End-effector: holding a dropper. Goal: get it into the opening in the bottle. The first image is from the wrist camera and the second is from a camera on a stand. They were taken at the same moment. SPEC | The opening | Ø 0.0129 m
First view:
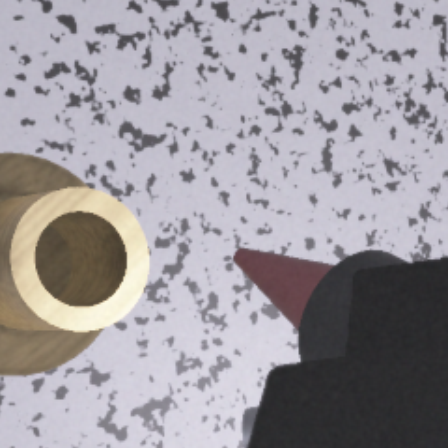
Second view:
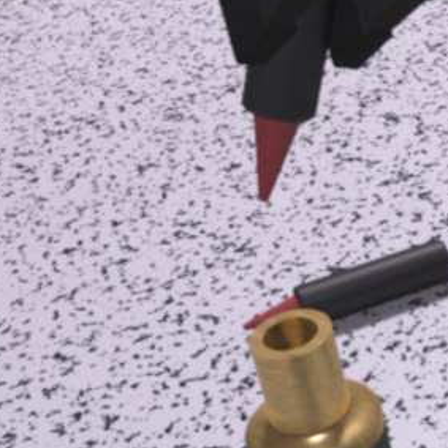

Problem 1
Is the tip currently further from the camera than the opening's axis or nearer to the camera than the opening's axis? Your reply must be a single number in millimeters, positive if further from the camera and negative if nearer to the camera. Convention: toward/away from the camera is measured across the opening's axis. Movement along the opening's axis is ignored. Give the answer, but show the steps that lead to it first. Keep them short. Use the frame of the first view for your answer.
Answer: The first view: tip at [240, 256], opening at [81, 259]
The second view: tip at [263, 200], opening at [290, 333]
Let g be the gap along the axis, d the offset away from the first view's camera, and s the offset downward in the first view
s ≈ 1.1 mm
In the first view it looks 18.4 mm out along the axis: 0.36 g + 0.93 d - 0.01 s = 18.4
In the second view it looks 30.4 mm out along the axis: 0.83 g + 0.55 d - 0.05 s = 30.4
Solving: g = 31.7 mm, d = 7.5 mm
Answer: 7.5

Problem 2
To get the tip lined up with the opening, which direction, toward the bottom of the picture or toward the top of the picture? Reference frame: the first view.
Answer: up

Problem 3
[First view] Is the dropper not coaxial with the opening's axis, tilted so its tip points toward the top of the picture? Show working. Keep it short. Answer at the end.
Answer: Tip at [240, 256]
10 mm back along its center line: [292, 284]
If it were straight, that would be at [281, 253]
The difference has a component of 32.1 px toward the bottom of the picture
At about 8.74 px/mm, that's 32.1 / 8.74 = 3.7 mm
Its rear end leans asin(3.7 / 10) = 22° that way, so its tip points toward the top of the picture
Answer: yes

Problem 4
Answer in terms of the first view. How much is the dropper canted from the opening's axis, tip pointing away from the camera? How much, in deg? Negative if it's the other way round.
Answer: -10

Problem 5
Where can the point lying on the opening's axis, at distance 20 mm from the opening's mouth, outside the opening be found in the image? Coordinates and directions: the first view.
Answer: [142, 254]

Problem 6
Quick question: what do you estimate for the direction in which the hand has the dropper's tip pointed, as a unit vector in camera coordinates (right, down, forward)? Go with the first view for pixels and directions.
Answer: [-0.69, -0.37, 0.62]

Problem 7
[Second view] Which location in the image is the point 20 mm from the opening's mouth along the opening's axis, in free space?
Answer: [271, 261]

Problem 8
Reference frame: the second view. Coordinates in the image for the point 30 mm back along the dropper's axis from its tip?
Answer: [285, 72]

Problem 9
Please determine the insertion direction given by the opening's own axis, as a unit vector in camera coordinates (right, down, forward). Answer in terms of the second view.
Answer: [0.12, 0.87, 0.47]

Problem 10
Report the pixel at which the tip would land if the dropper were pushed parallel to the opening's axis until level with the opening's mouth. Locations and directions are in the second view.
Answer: [293, 314]

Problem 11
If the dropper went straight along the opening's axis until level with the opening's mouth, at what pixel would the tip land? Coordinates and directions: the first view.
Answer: [135, 263]

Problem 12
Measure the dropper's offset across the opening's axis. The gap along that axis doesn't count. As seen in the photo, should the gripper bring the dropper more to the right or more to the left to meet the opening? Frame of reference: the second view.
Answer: It should bring it more to the left.

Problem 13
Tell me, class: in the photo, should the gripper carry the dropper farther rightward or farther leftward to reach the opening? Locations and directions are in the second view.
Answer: It should carry it farther leftward.
